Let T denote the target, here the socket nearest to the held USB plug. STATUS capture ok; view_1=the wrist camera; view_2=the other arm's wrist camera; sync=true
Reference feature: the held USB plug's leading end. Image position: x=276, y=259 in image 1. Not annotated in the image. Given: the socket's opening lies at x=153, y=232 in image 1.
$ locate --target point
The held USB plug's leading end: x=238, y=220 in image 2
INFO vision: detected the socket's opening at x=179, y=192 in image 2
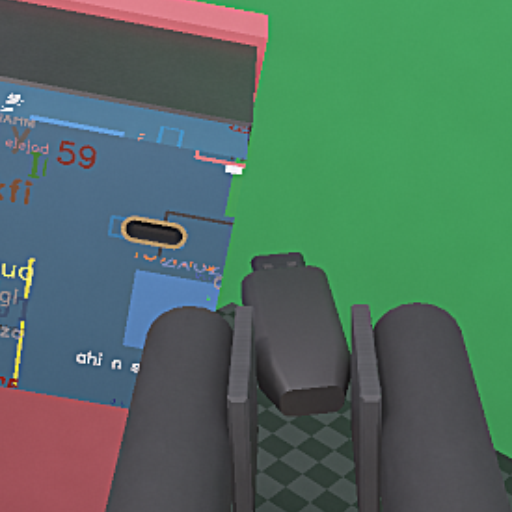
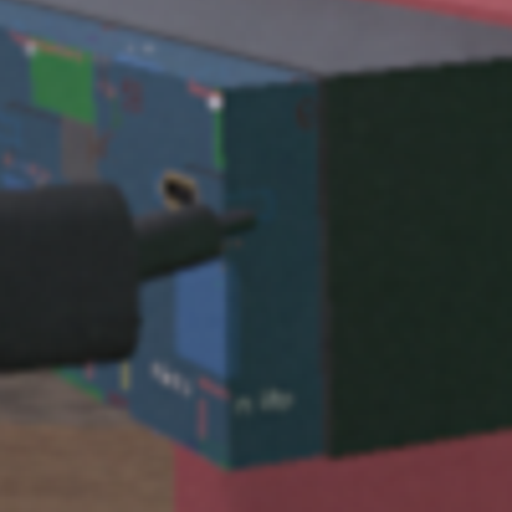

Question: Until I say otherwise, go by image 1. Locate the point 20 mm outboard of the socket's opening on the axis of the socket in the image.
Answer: x=139, y=295

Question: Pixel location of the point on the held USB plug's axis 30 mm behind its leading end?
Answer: x=308, y=388

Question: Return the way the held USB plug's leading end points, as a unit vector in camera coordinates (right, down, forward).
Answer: [-0.12, -0.51, 0.85]

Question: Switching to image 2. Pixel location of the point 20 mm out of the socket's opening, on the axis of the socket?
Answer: x=34, y=209

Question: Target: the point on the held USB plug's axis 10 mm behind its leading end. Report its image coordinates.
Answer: x=171, y=240

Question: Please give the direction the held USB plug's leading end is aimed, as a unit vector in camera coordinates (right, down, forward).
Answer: [0.82, -0.20, 0.53]

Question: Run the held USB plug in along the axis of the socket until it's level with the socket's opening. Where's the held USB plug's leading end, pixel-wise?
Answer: x=251, y=218

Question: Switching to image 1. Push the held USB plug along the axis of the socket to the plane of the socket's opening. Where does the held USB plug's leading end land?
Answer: x=276, y=254

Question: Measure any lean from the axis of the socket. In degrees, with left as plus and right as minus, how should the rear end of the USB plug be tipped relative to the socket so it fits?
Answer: +9°

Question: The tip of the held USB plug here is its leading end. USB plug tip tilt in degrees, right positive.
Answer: -9

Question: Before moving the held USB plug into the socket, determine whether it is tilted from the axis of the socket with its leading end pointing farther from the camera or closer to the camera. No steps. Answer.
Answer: Closer

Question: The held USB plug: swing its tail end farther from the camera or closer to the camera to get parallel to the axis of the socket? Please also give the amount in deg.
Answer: Closer, 7°

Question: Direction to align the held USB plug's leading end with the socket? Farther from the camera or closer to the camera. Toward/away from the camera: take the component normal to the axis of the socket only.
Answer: Closer

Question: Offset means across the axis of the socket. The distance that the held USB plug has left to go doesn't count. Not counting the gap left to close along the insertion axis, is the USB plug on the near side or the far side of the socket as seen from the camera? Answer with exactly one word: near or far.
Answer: far

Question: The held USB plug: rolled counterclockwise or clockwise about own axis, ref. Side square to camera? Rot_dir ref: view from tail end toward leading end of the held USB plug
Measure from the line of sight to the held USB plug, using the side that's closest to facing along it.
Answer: Clockwise

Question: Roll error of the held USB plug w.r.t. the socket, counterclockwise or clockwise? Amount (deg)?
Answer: Counterclockwise, 13°
